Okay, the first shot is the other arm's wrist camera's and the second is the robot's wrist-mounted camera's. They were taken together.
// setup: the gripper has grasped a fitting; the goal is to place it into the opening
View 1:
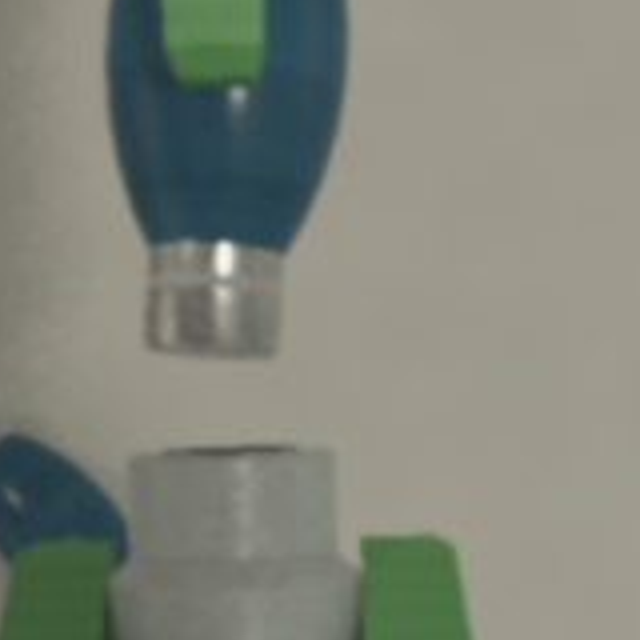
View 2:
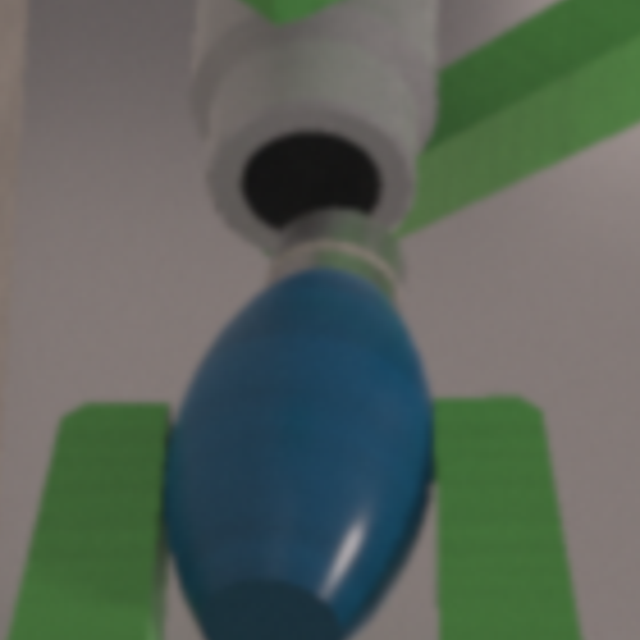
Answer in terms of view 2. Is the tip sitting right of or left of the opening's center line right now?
right
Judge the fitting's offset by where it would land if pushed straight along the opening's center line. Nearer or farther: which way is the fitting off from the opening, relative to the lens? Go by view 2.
Farther
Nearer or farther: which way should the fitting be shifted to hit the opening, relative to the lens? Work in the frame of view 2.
Nearer
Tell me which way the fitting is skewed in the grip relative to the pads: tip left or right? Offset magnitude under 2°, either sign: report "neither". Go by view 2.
right
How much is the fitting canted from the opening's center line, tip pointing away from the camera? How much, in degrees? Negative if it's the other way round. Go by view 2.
5
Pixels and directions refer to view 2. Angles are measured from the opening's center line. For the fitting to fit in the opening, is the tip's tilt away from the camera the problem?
Yes
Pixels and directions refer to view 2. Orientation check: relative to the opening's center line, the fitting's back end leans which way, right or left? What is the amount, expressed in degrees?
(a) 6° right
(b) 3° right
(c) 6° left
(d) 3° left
c
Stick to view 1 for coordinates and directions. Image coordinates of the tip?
[211, 352]
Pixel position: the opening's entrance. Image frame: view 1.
[230, 450]
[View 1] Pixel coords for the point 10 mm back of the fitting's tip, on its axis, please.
[219, 200]
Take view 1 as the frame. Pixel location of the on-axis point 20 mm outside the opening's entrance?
[220, 146]
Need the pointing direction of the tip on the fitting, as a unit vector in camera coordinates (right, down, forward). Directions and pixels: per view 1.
[-0.06, 1.00, 0.05]
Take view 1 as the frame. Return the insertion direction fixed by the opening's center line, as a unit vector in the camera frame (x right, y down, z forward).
[0.03, 0.99, 0.15]
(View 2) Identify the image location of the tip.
[340, 261]
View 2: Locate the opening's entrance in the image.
[311, 185]
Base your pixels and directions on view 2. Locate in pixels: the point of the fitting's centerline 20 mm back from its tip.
[301, 465]
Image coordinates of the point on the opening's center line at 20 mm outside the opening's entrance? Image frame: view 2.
[305, 398]
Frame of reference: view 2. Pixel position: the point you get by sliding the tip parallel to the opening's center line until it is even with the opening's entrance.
[341, 196]
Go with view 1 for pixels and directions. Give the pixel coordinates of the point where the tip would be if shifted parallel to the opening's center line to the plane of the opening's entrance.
[215, 451]
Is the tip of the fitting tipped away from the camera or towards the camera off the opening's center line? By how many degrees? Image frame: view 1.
6° towards
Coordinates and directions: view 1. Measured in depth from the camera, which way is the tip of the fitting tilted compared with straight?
Toward the camera
